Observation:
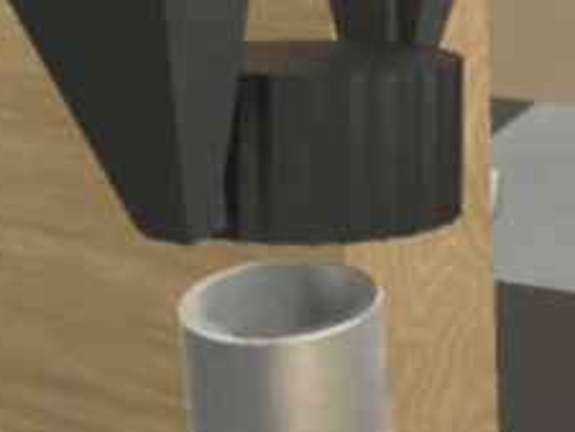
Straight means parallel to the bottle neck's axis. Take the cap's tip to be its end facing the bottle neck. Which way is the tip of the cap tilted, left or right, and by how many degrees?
Left, 3 degrees

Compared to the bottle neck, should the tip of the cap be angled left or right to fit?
Right.

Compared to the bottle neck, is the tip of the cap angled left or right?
Left.

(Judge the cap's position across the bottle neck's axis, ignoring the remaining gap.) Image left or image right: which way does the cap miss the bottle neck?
Image right

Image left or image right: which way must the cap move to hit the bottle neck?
Image left

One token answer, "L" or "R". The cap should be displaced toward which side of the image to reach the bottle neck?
L

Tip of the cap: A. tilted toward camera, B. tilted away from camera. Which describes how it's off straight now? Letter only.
A

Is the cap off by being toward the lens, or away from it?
Away from the lens, 2.2 mm.

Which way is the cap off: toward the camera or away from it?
Away from the camera, 2.2 mm.
